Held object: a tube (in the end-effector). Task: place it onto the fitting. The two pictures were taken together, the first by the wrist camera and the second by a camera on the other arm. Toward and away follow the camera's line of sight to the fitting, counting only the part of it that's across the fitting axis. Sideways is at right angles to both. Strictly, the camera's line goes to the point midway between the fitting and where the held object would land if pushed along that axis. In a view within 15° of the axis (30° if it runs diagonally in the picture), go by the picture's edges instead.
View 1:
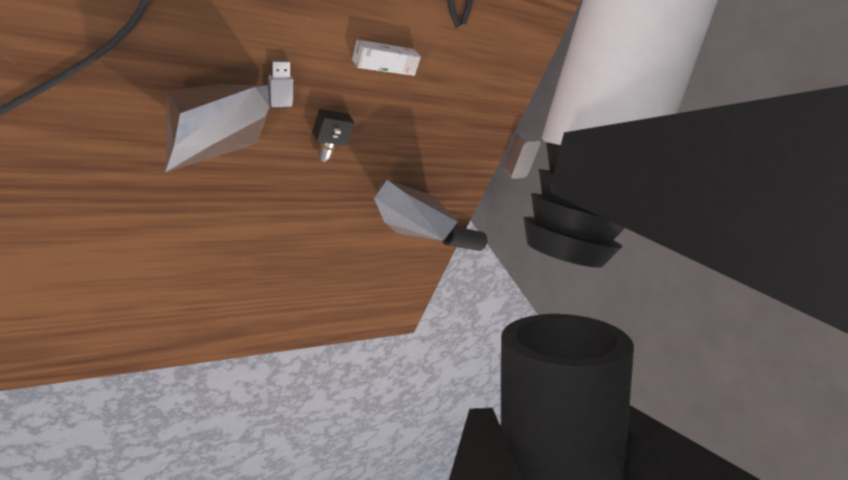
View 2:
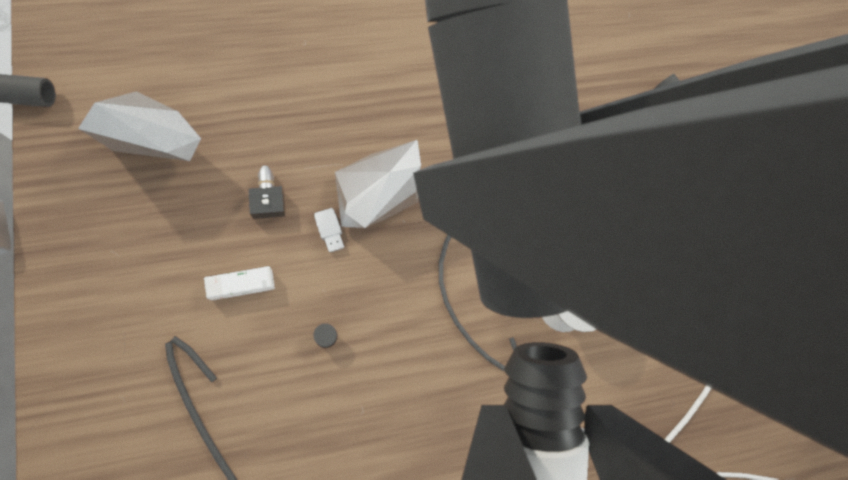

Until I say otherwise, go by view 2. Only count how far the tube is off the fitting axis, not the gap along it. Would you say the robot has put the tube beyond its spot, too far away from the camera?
No
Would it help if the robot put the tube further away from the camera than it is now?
Yes
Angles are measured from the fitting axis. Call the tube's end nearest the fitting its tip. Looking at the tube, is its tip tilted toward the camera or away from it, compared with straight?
away
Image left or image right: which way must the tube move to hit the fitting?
Image right
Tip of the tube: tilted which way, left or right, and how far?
9.4° to the right
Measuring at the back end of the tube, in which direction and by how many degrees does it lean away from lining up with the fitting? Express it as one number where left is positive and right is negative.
+9.4°
